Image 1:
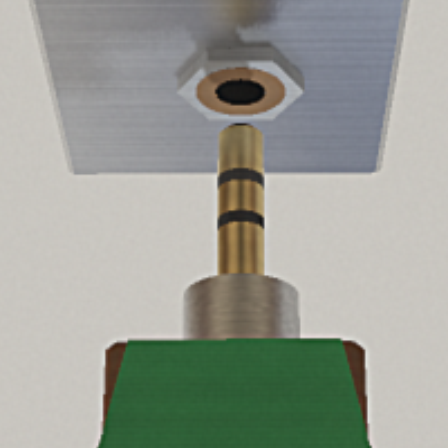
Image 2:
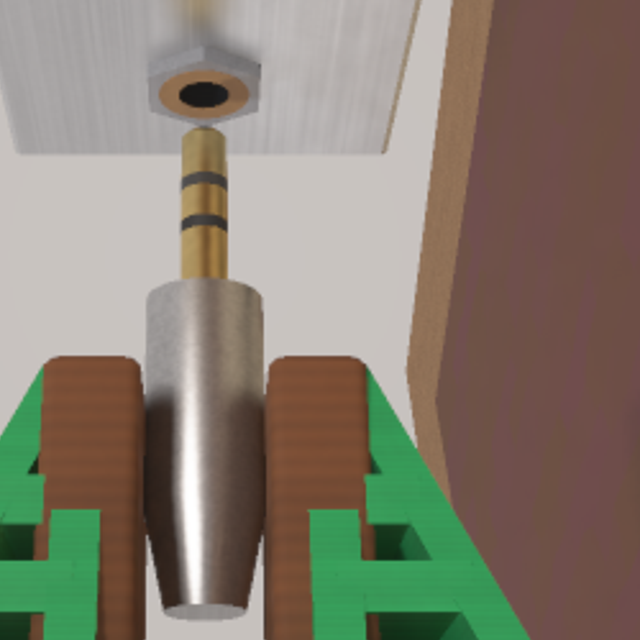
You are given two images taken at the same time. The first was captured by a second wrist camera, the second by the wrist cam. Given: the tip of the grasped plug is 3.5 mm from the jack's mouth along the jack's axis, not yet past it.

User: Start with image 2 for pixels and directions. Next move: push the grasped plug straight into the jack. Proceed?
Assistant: Yes. It's lined up and straight, so guide it straight in.
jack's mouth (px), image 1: (240, 92)
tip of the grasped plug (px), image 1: (240, 131)
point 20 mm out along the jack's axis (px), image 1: (240, 329)
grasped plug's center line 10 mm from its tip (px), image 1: (240, 248)
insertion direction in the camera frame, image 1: [0.00, -0.90, 0.43]
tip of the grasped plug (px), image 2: (204, 134)
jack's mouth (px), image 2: (204, 94)
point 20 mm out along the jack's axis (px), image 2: (204, 333)
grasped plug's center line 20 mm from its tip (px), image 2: (204, 379)
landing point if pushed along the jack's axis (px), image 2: (204, 94)
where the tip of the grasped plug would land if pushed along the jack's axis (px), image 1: (240, 91)
